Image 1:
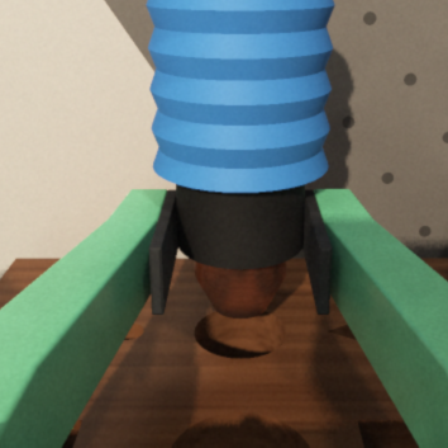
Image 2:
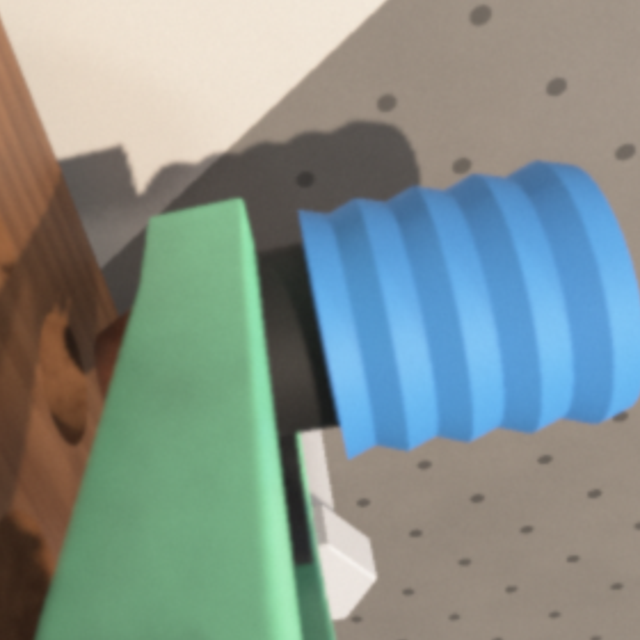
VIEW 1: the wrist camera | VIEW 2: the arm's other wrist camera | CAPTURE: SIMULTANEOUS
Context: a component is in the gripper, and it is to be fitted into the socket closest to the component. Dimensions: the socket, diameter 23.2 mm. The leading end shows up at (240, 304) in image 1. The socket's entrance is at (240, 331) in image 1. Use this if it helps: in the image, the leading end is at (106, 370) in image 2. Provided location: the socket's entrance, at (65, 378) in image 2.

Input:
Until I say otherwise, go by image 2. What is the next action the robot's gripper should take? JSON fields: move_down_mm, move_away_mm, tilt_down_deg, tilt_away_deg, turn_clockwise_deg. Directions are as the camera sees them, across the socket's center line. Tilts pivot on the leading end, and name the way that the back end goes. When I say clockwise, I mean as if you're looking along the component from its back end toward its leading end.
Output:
{"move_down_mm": 0.0, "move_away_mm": 0.0, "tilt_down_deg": 0, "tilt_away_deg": 0, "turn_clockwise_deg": 0}
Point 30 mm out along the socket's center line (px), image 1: (240, 219)
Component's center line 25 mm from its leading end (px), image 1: (240, 209)
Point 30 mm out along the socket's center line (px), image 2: (237, 347)
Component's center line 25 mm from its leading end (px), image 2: (252, 345)
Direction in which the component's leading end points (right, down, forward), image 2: [-0.96, 0.19, 0.21]
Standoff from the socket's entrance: 0.75 cm
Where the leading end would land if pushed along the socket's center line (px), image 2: (65, 378)
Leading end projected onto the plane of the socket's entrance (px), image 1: (240, 331)
